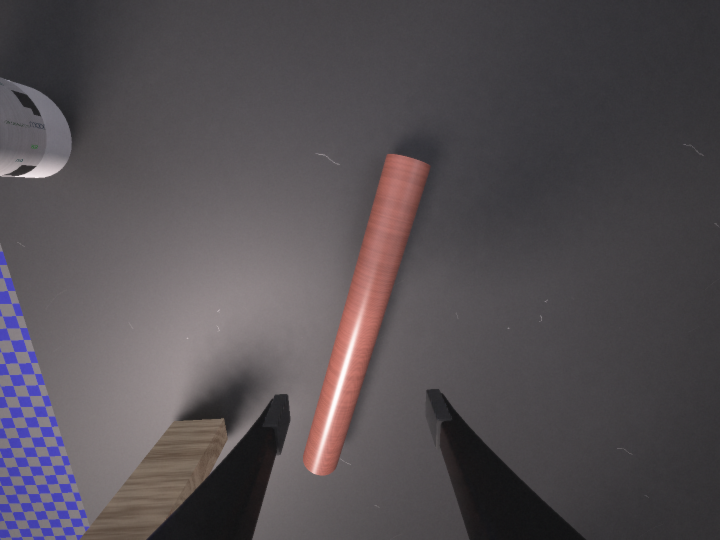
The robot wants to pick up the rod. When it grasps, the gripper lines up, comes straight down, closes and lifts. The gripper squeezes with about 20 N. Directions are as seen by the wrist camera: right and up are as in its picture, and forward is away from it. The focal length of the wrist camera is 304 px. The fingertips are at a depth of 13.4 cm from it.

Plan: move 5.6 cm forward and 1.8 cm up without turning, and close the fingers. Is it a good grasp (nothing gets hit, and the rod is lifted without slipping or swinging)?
No

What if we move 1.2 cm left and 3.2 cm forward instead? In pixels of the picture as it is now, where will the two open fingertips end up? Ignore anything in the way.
(280, 380) and (390, 377)

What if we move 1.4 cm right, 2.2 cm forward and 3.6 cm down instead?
(326, 458) and (442, 454)

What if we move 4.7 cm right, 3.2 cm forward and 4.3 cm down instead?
(388, 458) and (497, 454)

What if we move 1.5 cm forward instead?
(296, 393) and (418, 389)

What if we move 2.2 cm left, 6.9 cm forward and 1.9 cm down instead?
(280, 389) and (370, 386)

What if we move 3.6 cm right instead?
(370, 407) and (506, 402)

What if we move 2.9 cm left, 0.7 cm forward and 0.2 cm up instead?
(230, 395) and (359, 390)
